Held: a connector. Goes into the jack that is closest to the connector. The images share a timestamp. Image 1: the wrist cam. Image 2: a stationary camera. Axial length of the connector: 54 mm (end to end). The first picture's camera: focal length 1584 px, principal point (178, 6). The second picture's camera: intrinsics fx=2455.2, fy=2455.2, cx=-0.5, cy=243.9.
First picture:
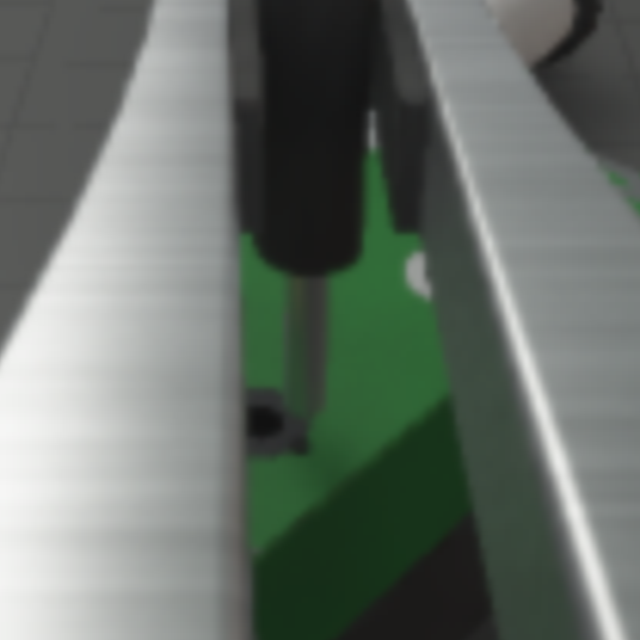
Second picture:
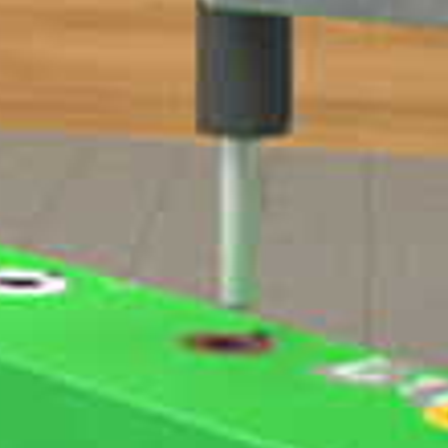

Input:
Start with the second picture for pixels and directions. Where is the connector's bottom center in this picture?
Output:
(240, 306)

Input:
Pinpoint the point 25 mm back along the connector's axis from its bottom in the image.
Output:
(244, 61)

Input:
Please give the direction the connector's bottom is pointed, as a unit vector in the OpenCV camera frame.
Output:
[0.01, 0.98, 0.22]

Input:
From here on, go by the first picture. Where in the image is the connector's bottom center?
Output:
(304, 408)

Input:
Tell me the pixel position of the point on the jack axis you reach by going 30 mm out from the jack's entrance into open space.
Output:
(263, 155)

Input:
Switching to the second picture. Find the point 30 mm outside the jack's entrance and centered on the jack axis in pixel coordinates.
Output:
(244, 46)

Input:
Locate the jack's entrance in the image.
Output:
(225, 344)

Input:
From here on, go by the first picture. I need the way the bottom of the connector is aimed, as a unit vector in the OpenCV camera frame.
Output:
[0.02, 0.90, 0.43]

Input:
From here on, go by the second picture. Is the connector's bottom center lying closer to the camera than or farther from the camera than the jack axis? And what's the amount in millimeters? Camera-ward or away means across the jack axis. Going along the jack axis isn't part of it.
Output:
farther, 4 mm

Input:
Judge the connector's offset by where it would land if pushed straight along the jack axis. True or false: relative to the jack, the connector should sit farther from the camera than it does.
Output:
False

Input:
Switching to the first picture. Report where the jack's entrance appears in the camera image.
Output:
(259, 422)

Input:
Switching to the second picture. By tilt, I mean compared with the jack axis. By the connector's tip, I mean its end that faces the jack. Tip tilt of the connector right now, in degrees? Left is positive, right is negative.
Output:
-3°

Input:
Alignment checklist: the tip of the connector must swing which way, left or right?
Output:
left

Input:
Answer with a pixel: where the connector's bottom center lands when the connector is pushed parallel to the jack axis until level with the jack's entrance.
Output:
(239, 334)

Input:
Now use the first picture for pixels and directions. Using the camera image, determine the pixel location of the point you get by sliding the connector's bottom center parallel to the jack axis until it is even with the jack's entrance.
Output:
(303, 432)

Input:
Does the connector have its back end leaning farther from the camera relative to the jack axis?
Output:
yes

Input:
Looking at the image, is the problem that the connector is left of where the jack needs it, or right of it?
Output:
It's right of it.

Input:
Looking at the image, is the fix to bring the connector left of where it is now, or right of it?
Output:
The fix is to bring it left.
